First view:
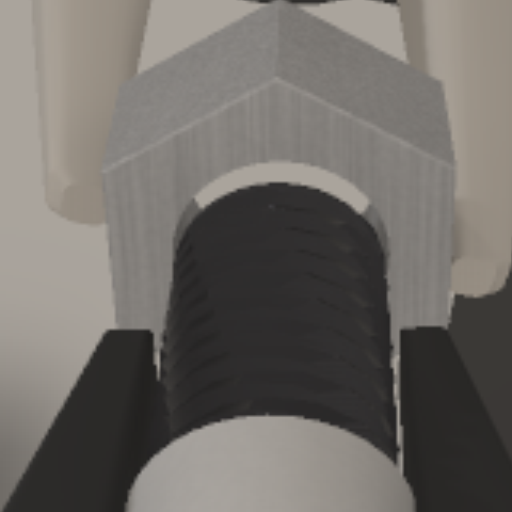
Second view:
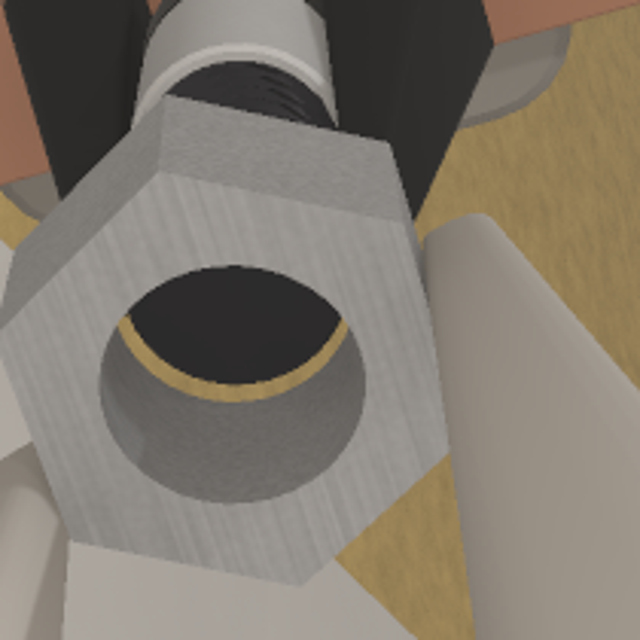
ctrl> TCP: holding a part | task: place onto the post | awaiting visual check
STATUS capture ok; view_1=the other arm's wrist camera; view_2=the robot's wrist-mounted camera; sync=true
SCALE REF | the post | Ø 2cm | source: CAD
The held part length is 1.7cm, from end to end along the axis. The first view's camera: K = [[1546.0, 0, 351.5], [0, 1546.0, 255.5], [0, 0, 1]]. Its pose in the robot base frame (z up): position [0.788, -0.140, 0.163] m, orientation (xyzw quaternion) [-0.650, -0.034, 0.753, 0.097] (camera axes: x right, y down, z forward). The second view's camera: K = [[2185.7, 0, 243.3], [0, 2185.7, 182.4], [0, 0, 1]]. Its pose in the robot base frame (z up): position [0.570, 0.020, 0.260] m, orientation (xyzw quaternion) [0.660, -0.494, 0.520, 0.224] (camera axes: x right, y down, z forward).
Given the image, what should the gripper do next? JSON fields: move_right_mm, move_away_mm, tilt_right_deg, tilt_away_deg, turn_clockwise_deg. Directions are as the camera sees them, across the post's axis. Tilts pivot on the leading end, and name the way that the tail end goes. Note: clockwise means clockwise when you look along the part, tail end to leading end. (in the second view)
{"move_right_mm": 0.1, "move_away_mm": 0.0, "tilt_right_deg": -1, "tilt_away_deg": -1, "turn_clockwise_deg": 0}
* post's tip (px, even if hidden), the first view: (279, 267)
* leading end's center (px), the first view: (281, 255)
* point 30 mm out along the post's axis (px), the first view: (284, 106)
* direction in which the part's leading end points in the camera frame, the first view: [0.03, 0.55, -0.83]
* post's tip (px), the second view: (235, 284)
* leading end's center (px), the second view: (233, 293)
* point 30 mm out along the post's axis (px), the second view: (228, 452)
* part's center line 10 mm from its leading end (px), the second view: (232, 346)
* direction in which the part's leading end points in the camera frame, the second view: [0.00, -0.37, 0.93]
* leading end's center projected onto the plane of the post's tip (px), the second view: (233, 284)
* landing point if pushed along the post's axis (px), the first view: (280, 266)
